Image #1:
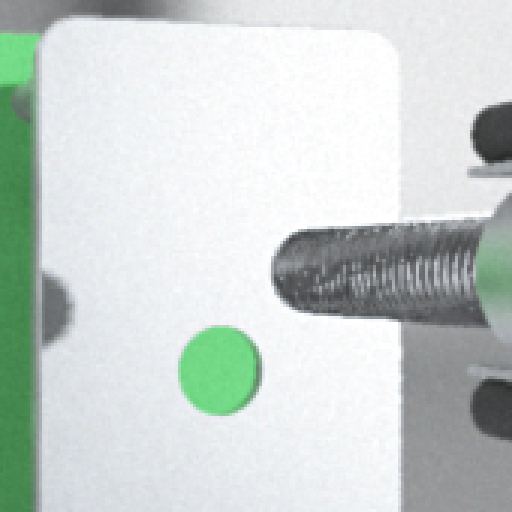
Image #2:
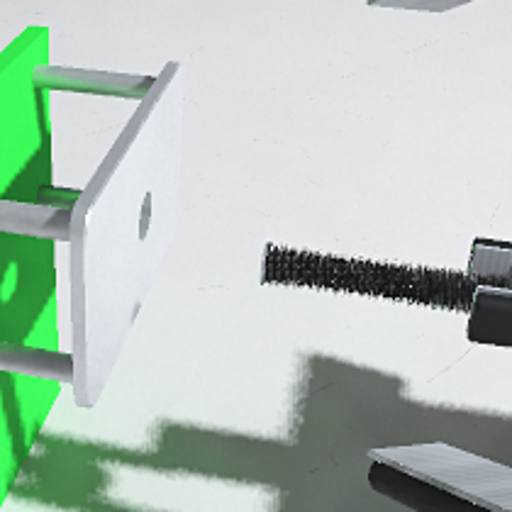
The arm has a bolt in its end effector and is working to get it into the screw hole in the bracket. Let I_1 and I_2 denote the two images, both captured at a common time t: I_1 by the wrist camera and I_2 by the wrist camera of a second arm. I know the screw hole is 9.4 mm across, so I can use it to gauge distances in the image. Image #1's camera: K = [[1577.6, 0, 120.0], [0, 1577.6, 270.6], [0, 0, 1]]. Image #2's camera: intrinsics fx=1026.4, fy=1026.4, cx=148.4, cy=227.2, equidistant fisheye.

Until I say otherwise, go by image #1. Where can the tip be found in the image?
[309, 271]
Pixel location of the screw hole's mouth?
[220, 370]
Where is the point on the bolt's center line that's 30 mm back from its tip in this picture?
[469, 271]
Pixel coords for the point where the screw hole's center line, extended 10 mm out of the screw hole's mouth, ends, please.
[253, 376]
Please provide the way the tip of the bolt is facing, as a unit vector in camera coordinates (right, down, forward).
[-0.26, 0.00, 0.97]
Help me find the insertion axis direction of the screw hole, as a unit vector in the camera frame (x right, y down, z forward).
[-0.26, 0.00, 0.97]
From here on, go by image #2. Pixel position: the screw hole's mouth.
[145, 216]
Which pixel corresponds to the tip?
[263, 262]
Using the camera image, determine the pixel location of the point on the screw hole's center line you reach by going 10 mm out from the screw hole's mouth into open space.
[198, 224]
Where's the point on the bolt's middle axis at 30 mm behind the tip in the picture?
[435, 288]
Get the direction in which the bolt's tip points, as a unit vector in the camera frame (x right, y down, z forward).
[-0.97, -0.14, 0.20]
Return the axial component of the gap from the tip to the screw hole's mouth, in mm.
23.5 mm
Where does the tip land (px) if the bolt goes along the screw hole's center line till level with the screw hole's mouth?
[130, 242]
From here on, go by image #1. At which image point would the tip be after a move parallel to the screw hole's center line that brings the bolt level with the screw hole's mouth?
[224, 271]
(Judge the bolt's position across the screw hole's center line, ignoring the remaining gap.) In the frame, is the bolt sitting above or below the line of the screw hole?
Above
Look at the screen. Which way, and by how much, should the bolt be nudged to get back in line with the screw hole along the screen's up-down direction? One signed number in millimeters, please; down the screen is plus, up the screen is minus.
+10.2 mm
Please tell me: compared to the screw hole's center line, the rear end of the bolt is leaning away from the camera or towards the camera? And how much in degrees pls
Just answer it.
0.0 deg
